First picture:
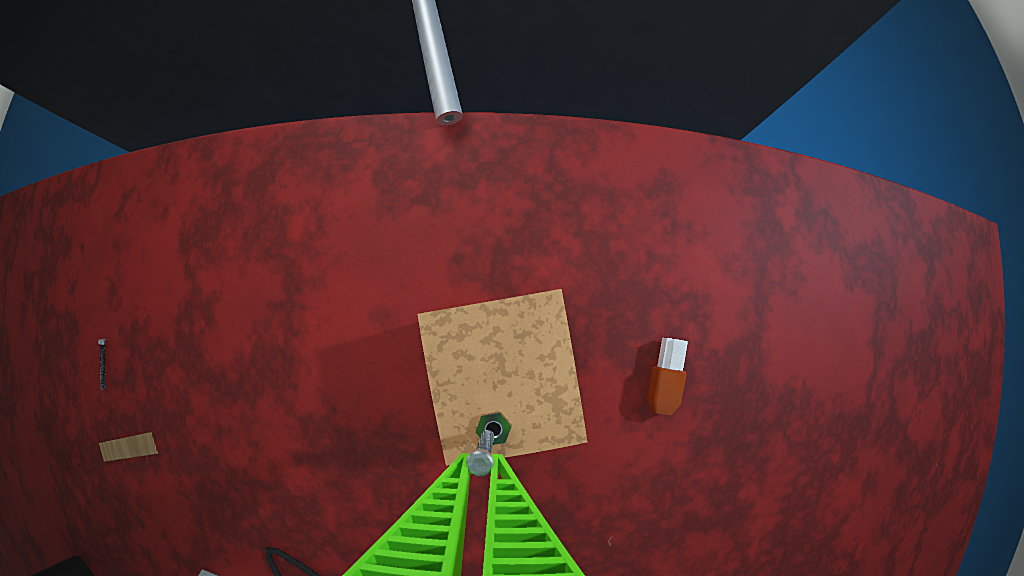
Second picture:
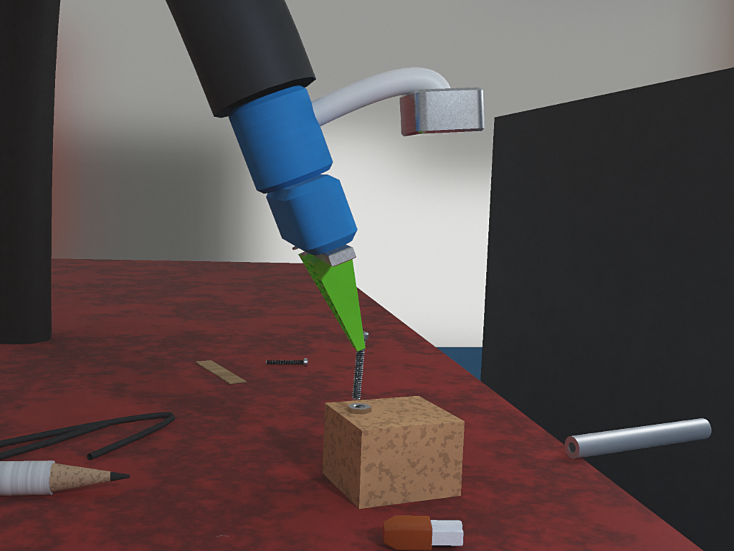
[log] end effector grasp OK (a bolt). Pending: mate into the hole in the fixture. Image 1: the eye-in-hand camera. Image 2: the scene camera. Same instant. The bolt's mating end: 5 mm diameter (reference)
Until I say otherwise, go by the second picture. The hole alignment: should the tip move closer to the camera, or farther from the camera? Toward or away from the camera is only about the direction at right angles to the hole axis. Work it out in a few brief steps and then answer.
The second picture: tip at x=356, y=398, hole at x=359, y=406
The first picture: tip at x=487, y=436, hole at x=493, y=429
Let g be the gap along the axis, d the offset away from the second picture's camera, and s the offset to the right in the second picture
s ≈ -2.0 mm
In the second picture it looks 4.2 mm out along the axis: 0.96 g + 0.26 d = 4.2
In the first picture it looks -1.6 mm across the axis (right is positive): -1.0 d + 0.05 s = -1.6
Solving: g = 4.0 mm, d = 1.5 mm
Answer: Closer
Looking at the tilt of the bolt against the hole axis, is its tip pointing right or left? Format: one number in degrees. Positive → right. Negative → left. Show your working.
Tip at x=356, y=398
20 mm back along its center line: x=359, y=364
If it were straight, that would be at x=357, y=364
The difference has a component of 1.9 px right
At about 1.76 px/mm, that's 1.9 / 1.76 = 1.1 mm
Its tail end leans asin(1.1 / 20) = 3° that way, so its tip points left
Answer: -3
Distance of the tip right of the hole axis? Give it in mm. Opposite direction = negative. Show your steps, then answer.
Tip at x=356, y=398, hole at x=359, y=406
Gap along the axis ≈ 4.0 mm
Pushed straight in, it lands at x=355, y=405
Its miss has a component of 3.6 px left
Scale that way ≈ 1.75 px/mm
Offset = 3.6 / 1.75 = 2.1 mm
Answer: -2.1
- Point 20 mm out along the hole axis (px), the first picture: x=490, y=444
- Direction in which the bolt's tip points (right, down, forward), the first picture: [0.00, 0.15, 0.99]
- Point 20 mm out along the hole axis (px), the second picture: x=360, y=371
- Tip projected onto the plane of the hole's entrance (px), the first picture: x=488, y=433
